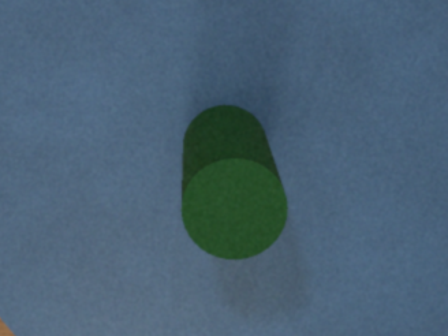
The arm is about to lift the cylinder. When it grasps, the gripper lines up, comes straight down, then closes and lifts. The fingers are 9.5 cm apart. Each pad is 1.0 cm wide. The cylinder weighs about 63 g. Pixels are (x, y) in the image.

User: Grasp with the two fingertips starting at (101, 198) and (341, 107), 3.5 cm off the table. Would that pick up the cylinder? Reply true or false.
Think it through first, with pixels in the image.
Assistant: Way in: clear.
The fingers overlap it by 3.9 cm from their tips.
Width at the pads: 3.4 cm
Once gripped, the pads press on it head-on.
Weight: about 63 g
Center of mass: (229, 174), 0.8 cm horizontally from the middle of where it's gripped
The pads can hold that.
Answer: true
